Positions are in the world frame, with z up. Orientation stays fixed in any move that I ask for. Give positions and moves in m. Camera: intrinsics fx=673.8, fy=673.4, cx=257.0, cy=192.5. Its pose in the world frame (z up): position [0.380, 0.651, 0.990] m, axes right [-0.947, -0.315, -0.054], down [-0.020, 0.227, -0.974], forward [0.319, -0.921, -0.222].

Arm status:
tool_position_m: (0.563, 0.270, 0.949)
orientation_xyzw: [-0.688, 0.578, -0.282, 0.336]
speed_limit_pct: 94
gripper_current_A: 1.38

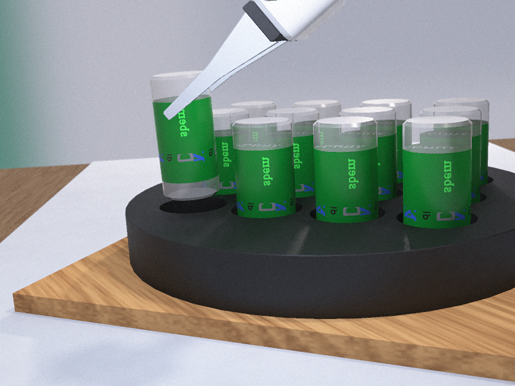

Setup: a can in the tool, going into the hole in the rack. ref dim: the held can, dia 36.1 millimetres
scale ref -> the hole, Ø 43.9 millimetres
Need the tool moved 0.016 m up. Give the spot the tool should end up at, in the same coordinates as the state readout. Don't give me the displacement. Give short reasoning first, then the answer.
Now at (0.563, 0.270, 0.949)
Move by (0.000, 0.000, 0.016)
x: 0.563 + 0.000 = 0.563
y: 0.270 + 0.000 = 0.270
z: 0.949 + 0.016 = 0.965
Answer: (0.563, 0.270, 0.965)
